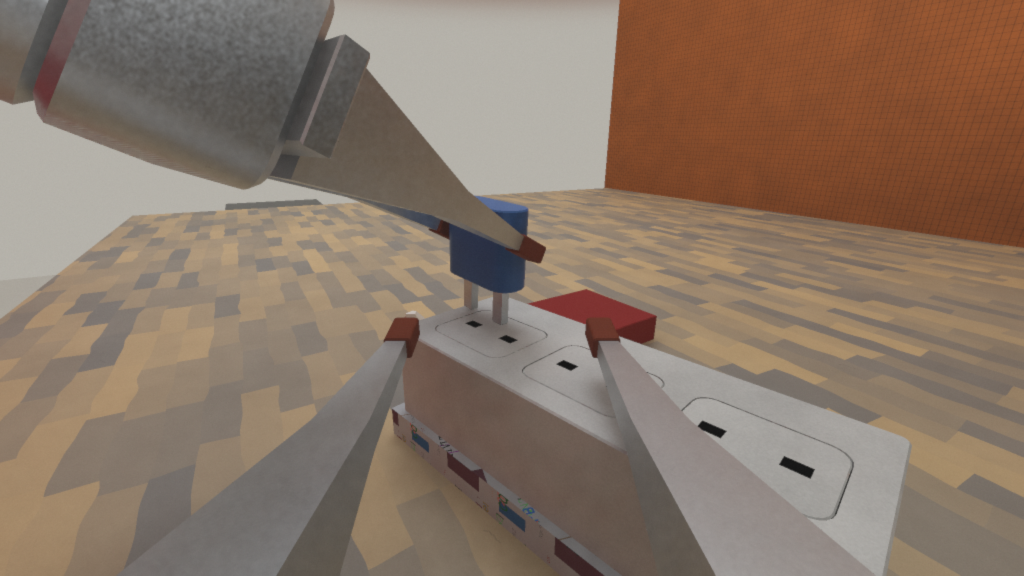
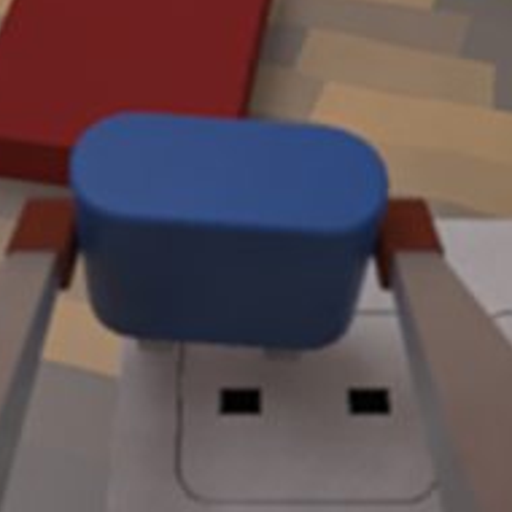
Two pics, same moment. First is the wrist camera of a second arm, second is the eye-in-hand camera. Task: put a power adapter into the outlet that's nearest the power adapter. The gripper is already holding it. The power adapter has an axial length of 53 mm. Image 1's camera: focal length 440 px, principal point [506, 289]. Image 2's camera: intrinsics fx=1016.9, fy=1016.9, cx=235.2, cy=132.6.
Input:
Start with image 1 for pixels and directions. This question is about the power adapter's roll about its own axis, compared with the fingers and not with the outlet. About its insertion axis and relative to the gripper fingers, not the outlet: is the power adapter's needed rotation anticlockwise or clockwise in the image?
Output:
anticlockwise
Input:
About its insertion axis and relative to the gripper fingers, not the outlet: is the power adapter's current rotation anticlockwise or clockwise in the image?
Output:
clockwise
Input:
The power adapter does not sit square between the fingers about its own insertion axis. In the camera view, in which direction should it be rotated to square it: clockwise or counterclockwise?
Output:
Counterclockwise
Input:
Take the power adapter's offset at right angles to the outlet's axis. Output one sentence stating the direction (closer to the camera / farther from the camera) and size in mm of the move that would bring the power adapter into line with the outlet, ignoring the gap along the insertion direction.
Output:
Move it 17.6 mm closer to the camera.
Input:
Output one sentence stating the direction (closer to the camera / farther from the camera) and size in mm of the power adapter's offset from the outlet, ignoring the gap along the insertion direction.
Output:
The power adapter is 17.6 mm farther from the camera.
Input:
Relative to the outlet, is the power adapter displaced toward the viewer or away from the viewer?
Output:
Away from the viewer
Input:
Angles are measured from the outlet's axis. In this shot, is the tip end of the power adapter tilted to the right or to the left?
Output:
It's tilted to the left.
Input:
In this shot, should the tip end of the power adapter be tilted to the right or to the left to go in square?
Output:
It should be tilted to the right.
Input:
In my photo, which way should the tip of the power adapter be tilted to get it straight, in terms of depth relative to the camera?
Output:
Toward the camera
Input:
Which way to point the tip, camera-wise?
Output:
Toward the camera.
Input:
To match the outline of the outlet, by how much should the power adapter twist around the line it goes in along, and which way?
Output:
Anticlockwise, 3.4°.
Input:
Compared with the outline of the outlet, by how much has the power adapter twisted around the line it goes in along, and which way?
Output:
Clockwise, 3.4°.
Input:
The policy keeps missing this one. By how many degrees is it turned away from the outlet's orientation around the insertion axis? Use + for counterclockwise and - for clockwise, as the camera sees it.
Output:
-3.4°
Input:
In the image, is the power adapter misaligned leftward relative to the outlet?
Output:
Yes
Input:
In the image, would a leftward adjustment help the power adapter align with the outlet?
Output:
No
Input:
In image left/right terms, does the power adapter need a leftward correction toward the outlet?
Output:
No
